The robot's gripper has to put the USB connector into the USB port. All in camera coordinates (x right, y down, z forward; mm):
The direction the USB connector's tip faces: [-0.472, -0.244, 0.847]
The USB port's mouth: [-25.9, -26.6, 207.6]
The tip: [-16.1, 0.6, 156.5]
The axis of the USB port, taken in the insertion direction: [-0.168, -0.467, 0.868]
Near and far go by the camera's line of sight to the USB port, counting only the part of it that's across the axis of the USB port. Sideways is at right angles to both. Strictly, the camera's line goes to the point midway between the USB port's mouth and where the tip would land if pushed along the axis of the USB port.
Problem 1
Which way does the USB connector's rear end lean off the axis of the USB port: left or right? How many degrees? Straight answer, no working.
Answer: 20 degrees right

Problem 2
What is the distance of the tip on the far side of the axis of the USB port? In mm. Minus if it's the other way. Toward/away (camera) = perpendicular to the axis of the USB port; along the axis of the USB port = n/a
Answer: -0.3

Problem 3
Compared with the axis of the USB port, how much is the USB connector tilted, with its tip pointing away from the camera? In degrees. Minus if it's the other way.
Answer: 9
